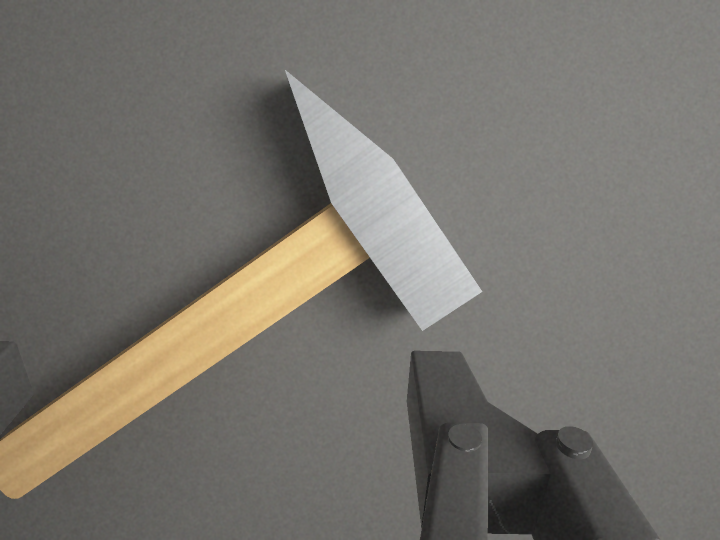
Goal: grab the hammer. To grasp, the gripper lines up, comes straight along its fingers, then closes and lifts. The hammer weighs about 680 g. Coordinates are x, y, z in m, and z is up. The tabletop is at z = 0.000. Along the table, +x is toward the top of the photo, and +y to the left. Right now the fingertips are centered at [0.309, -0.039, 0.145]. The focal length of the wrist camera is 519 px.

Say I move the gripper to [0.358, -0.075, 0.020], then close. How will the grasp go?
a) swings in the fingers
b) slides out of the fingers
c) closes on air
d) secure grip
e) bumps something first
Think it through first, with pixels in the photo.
Open fingertips: [293, 124] and [469, 129]
Their height above the table: 0.020 m
Way in: clear.
The fingers overlap it by 0.011 m from their tips.
Width at the pads: 0.028 m
Once gripped, the pads press on it about 15° from head-on.
Weight: about 680 g
Center of mass: [362, 231]
That's more twist than the pads can resist.
Answer: a

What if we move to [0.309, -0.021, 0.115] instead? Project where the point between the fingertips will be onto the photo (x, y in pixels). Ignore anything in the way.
[176, 321]

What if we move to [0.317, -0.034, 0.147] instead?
[181, 334]

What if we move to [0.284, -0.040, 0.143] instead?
[230, 485]

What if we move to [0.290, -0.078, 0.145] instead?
[425, 465]
